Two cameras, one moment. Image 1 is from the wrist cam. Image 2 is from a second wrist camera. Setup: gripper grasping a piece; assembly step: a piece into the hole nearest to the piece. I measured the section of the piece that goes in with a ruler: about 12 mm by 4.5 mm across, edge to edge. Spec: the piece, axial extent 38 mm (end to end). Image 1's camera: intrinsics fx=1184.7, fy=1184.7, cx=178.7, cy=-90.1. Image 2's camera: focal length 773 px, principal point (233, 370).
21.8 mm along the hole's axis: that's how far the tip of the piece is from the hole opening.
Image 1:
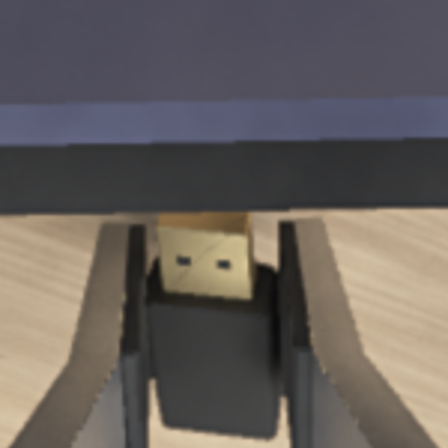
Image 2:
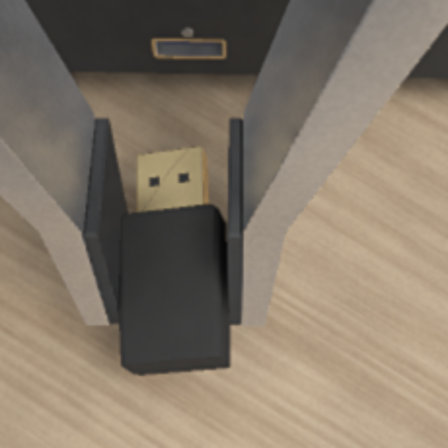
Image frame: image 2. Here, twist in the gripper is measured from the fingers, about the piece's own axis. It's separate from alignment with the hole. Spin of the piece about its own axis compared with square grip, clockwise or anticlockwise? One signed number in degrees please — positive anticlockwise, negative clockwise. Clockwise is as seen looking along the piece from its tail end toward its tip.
11
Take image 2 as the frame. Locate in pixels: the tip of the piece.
(172, 156)
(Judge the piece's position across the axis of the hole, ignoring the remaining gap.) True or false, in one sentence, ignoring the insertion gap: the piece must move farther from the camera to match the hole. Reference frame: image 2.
True, it must move farther from the camera.
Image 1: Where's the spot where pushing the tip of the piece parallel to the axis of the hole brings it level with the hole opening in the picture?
(201, 95)
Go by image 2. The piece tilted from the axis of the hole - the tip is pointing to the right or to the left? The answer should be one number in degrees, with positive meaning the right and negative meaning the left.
-3
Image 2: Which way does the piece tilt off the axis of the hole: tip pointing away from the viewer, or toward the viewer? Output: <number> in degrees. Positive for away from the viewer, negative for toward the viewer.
4
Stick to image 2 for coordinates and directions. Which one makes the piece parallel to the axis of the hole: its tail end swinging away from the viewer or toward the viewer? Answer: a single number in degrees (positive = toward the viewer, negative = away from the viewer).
-4
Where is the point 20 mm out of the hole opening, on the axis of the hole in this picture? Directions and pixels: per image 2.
(186, 150)
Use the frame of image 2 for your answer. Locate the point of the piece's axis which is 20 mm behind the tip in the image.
(174, 262)
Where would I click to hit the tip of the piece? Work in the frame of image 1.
(203, 218)
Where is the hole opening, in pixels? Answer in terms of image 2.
(189, 48)
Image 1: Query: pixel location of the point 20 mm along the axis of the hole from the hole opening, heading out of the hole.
(221, 200)
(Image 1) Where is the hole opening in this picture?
(220, 86)
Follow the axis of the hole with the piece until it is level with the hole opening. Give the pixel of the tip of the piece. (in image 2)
(176, 44)
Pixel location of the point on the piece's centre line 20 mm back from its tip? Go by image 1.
(213, 322)
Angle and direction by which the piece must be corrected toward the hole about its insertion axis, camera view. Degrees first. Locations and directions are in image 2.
11° clockwise
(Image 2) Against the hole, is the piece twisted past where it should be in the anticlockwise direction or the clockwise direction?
anticlockwise
